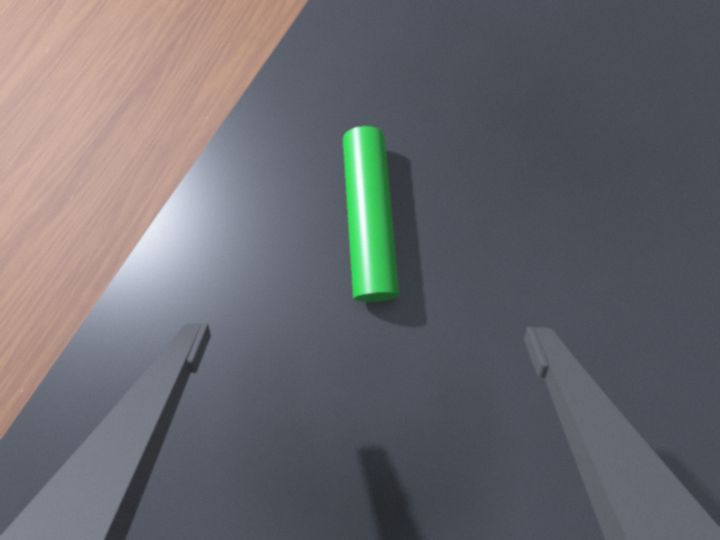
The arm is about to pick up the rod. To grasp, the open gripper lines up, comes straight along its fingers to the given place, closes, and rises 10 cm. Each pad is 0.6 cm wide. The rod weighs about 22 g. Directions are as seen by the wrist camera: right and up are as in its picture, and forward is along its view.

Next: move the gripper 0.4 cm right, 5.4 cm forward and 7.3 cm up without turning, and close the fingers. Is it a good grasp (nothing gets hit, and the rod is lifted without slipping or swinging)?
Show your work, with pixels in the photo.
Open fingertips: (257, 145) and (489, 147)
Their height above the table: 2.8 cm
Way in: clear.
Between the pads: nothing. They close 0.8 cm to the side of it.
Answer: No.

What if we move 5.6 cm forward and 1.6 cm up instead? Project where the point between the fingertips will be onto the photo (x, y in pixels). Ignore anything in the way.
(365, 278)

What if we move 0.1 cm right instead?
(370, 330)

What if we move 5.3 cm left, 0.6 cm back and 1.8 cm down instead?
(197, 391)

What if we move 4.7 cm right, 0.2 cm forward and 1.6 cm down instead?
(511, 379)
